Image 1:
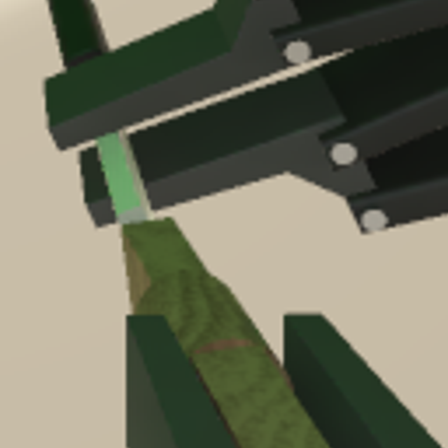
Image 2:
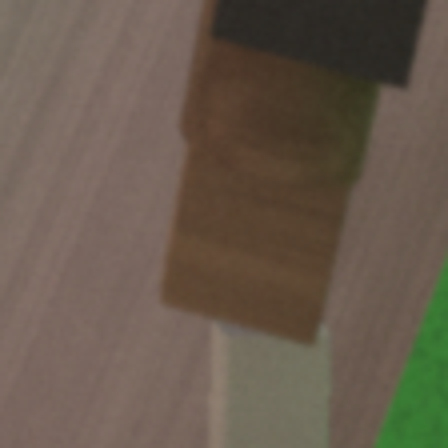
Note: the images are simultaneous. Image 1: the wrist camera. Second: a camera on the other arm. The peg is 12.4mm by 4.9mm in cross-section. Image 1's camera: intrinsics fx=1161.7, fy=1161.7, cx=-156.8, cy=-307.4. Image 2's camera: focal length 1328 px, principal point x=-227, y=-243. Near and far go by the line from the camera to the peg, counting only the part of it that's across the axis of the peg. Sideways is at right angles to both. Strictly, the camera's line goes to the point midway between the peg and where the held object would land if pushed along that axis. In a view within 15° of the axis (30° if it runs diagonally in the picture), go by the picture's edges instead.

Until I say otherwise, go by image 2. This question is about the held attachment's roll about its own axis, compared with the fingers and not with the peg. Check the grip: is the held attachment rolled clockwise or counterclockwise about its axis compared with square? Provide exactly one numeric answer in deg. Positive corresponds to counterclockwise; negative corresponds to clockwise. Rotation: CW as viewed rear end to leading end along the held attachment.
8
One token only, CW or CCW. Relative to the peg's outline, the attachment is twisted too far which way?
CW
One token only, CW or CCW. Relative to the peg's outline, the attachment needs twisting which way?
CCW
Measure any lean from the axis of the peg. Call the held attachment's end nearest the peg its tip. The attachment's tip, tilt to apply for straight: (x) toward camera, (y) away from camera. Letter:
x
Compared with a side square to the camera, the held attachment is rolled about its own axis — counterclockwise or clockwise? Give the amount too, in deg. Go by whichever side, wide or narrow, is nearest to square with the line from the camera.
Counterclockwise, 7°
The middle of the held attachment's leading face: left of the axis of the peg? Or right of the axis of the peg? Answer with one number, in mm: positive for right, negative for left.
-3.9
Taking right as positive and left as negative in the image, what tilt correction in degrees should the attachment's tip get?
9°
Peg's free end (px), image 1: x=142, y=239
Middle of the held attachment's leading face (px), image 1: x=152, y=268
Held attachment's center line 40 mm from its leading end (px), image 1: x=234, y=410
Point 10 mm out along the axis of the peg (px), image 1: x=153, y=277
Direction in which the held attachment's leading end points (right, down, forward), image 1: [-0.02, 0.00, 1.00]
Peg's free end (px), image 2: x=270, y=325
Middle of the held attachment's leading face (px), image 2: x=235, y=304
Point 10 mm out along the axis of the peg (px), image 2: x=272, y=241
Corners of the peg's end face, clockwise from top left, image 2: x=210, y=315, x=315, y=315, x=333, y=336, x=224, y=336
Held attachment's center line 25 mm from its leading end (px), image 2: x=276, y=106
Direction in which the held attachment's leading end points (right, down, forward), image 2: [-0.11, 0.97, 0.21]
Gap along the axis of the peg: 2.4 mm
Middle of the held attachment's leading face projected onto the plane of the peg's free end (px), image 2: x=235, y=324
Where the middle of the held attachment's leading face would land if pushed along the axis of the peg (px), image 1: x=150, y=259
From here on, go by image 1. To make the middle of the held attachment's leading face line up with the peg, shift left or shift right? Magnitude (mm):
Left, 0.3 mm
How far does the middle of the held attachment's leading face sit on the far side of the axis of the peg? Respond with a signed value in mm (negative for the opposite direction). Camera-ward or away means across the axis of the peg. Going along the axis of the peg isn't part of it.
4.0
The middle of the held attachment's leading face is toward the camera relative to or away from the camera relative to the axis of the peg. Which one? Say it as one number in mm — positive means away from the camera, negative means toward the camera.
4.0
